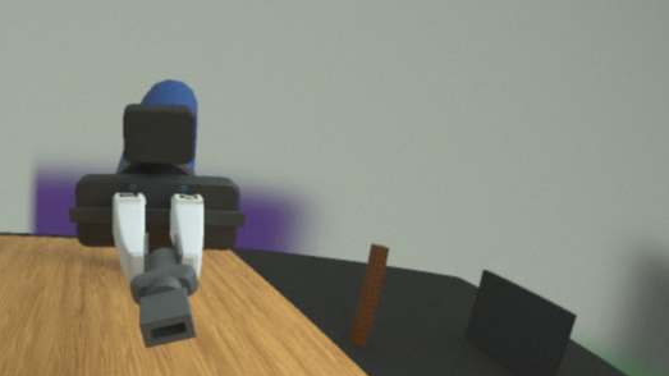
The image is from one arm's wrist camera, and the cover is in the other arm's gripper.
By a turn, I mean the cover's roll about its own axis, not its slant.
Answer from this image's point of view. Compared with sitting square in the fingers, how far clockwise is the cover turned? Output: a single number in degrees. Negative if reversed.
-16

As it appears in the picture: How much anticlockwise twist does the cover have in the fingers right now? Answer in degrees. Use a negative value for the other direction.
16

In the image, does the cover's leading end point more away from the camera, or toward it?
toward
